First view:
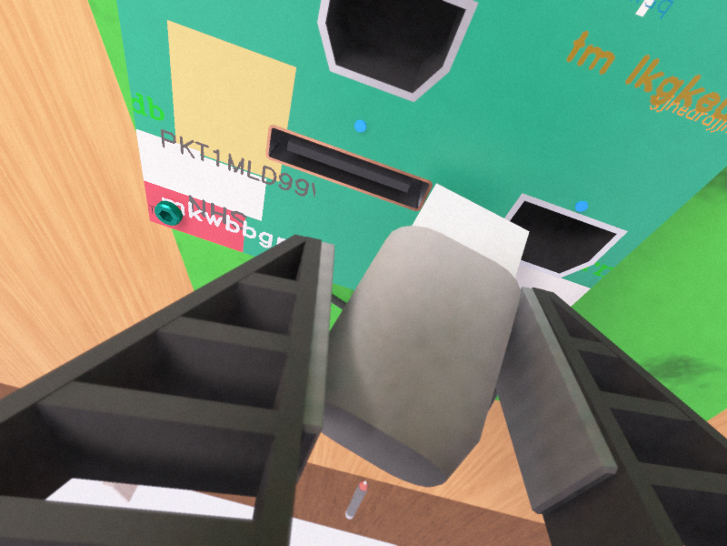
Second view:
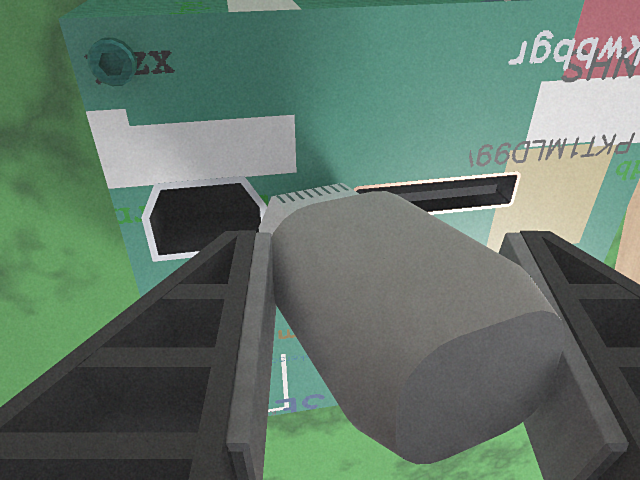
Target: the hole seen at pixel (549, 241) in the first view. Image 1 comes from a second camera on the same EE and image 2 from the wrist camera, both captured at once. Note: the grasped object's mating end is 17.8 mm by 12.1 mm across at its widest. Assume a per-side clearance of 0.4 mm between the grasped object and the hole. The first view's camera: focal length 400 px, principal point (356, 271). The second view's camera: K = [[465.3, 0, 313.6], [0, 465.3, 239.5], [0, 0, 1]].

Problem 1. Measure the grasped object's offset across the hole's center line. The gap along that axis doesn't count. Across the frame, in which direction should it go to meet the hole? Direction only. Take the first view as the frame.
right
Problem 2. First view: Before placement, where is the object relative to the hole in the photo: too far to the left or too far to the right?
It's too far to the left.
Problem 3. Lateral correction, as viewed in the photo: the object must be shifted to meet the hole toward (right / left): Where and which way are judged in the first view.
Right
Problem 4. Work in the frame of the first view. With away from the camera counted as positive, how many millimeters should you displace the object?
9.6 mm
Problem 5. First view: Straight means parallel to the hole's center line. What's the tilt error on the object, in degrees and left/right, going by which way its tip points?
16° right
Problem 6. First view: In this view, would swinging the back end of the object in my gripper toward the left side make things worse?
Yes
